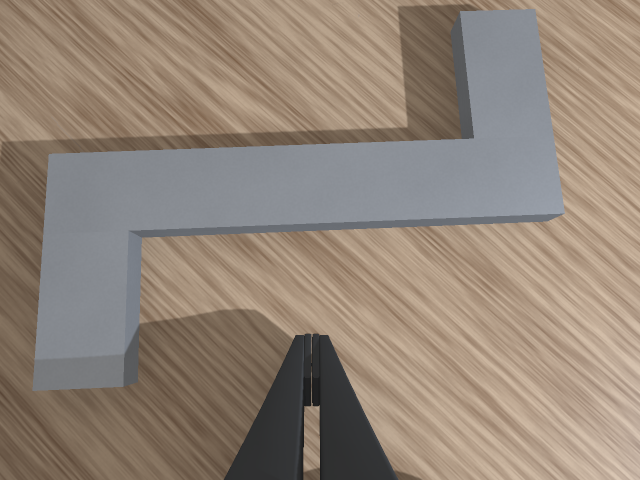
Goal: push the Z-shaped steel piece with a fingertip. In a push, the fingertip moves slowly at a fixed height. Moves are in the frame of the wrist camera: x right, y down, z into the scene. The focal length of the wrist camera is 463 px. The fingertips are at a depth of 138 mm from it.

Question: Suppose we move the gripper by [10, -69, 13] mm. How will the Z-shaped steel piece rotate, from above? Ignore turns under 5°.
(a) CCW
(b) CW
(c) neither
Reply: a
